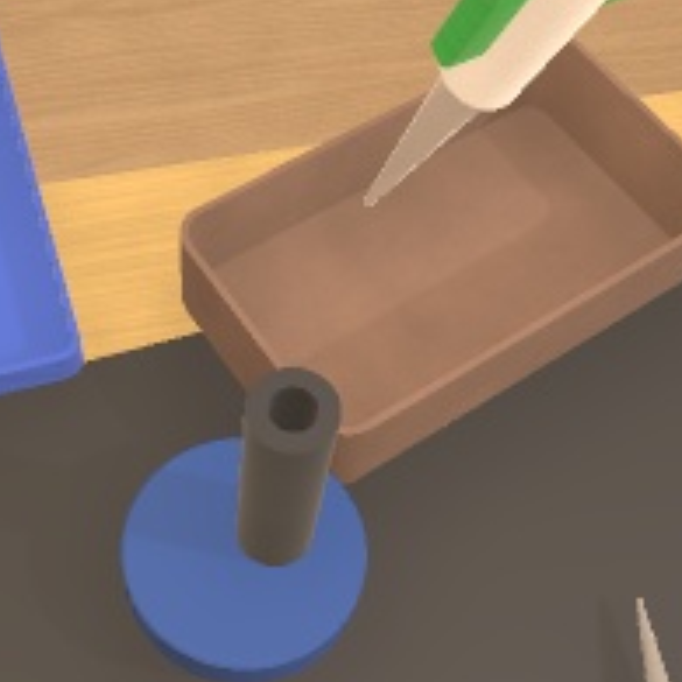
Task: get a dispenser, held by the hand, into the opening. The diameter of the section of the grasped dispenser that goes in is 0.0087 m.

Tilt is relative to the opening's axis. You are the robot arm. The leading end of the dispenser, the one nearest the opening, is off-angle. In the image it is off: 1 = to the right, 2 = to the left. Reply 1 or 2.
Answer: 2
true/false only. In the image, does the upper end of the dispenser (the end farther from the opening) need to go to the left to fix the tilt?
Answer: true
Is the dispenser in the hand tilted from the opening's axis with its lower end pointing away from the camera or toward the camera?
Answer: Away
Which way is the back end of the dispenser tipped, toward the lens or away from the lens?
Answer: Toward the lens
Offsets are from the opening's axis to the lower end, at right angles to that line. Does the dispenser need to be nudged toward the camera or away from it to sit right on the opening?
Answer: Toward it
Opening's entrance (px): x=293, y=409
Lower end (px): x=367, y=202
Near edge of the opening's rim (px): x=288, y=432
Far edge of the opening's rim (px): x=297, y=387
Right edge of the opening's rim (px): x=318, y=414
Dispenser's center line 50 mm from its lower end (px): x=506, y=37
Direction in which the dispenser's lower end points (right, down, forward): [-0.27, 0.27, 0.92]
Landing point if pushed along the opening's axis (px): x=330, y=380
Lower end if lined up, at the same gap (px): x=319, y=236
